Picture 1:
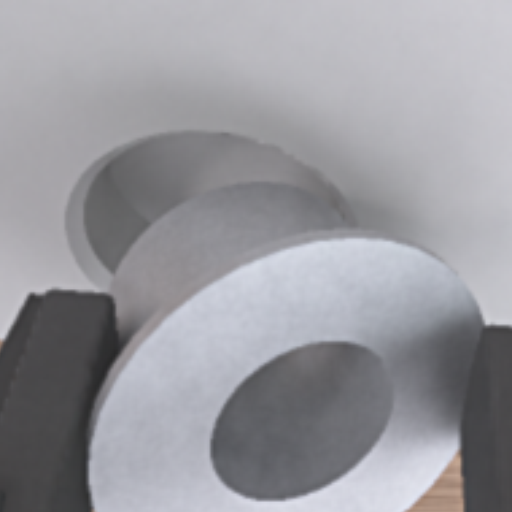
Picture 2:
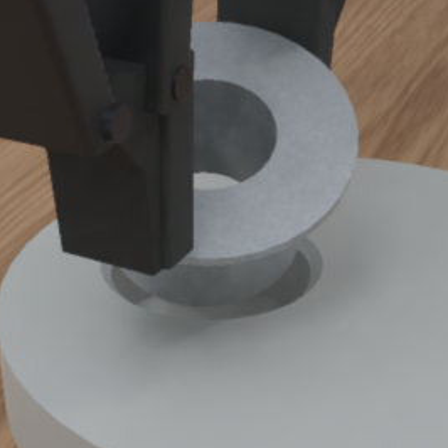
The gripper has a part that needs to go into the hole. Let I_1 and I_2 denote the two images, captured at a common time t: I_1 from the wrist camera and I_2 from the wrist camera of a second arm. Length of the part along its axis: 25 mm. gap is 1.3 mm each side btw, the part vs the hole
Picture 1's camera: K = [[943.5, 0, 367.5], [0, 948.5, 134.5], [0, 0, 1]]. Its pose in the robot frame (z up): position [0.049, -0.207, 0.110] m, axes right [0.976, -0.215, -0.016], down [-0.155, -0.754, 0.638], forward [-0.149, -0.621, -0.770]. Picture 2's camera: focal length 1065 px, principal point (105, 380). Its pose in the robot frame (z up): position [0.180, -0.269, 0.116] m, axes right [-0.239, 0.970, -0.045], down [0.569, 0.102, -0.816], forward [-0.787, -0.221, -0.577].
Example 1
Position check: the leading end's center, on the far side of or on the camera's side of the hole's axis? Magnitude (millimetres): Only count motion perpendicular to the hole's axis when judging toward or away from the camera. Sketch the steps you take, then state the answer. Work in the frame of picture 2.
Picture 2: leading end at (203, 222), hole at (210, 260)
Picture 1: leading end at (238, 299), hole at (214, 244)
Let g be the gap along the axis, d the offset away from picture 2's camera, and s the offset to the right in picture 2
s ≈ -1.4 mm
In picture 2 it looks 6.8 mm out along the axis: 0.87 g + 0.48 d = 6.8
In picture 1 it looks 4.4 mm across the axis (right is positive): -0.82 d - 0.57 s = 4.4
Solving: g = 10.2 mm, d = -4.4 mm
So: camera's side, 4.4 mm
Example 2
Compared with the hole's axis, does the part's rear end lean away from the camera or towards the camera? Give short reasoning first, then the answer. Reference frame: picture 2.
If it were straight, the part would be seen about 63° from end-on
It's seen about 35° from end-on
Its rear end leans 63 - 35 = 28° towards the camera, so its leading end points away from the camera
So: towards
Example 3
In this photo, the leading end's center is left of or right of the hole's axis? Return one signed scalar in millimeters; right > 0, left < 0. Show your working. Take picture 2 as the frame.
Leading end at (203, 222), hole at (210, 260)
Gap along the axis ≈ 10.2 mm
Pushed straight in, it lands at (202, 272)
Its miss has a component of 7.6 px left
Scale that way ≈ 5.39 px/mm
Offset = 7.6 / 5.39 = 1.4 mm
So: -1.4
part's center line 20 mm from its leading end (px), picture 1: (291, 396)
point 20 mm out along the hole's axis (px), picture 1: (191, 361)
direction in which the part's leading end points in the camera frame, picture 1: [-0.42, -0.42, 0.81]
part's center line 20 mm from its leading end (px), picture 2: (206, 151)
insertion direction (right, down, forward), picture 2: [0.05, 0.82, 0.58]
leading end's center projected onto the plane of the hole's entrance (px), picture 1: (247, 243)
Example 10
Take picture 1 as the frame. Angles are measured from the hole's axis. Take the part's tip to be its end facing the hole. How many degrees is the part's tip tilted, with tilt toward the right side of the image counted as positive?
-22°
